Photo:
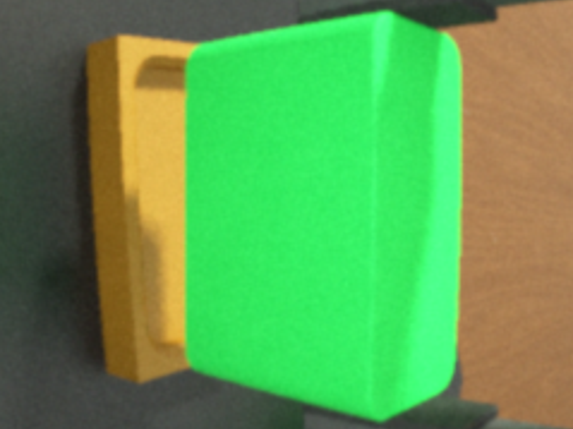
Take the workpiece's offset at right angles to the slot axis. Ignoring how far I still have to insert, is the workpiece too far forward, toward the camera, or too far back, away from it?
It's too far forward.

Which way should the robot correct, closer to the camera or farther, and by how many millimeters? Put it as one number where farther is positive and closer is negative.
+9.0 mm

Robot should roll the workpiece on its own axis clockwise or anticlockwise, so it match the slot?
anticlockwise

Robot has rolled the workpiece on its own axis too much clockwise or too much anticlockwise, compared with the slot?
clockwise

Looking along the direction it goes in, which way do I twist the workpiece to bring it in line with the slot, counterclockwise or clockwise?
Twist it 3° counterclockwise.

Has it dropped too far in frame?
Yes

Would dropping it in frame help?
No

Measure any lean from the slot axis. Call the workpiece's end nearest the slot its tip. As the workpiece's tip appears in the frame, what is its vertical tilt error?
Tip tilted up
